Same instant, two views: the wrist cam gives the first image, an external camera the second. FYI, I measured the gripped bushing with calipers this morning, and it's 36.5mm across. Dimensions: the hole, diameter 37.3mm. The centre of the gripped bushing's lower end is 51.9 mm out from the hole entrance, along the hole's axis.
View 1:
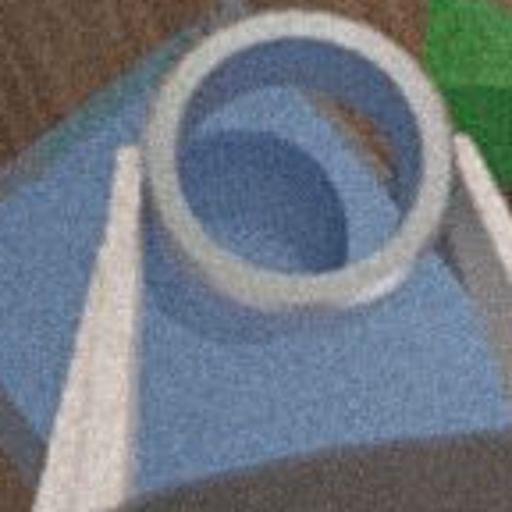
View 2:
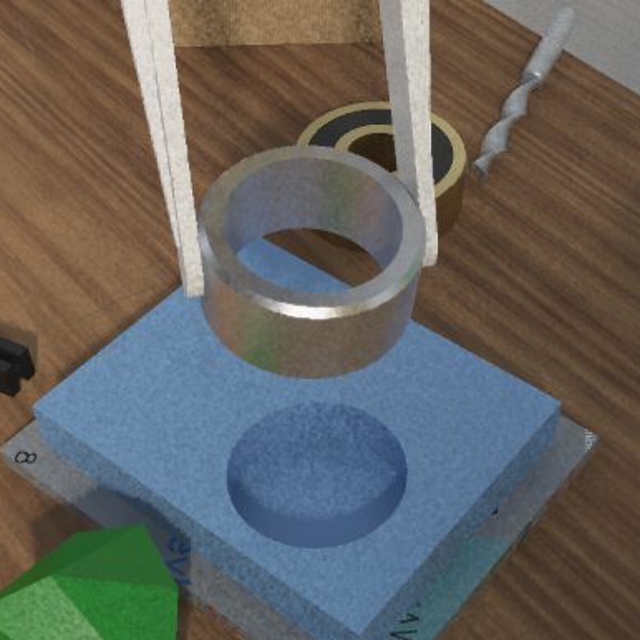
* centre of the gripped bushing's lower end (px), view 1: (288, 191)
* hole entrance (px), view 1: (242, 235)
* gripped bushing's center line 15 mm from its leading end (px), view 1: (298, 156)
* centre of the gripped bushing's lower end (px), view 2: (307, 290)
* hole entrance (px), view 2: (316, 471)
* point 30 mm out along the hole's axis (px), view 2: (311, 374)
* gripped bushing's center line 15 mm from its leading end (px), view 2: (312, 231)
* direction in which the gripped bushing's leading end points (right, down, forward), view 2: [-0.09, 0.55, 0.83]
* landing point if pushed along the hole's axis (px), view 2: (317, 472)
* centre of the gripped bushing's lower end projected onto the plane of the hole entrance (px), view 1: (242, 233)
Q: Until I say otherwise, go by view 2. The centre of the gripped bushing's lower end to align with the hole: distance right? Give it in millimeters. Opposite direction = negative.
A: 0.0
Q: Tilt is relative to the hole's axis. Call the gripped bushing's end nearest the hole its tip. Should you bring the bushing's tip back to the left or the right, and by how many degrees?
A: The right, 6°
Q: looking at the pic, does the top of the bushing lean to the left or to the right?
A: right
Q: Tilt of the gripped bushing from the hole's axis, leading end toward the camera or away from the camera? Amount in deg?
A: away, 7 deg
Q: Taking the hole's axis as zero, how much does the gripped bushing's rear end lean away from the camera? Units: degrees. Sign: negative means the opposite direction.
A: -7
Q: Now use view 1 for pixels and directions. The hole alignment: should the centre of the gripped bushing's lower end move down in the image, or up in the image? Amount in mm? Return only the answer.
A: down, 0.3 mm
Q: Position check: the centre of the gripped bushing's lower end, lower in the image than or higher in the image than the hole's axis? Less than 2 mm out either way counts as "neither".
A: neither
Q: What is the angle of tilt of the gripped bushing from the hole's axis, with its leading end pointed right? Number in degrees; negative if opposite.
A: 5
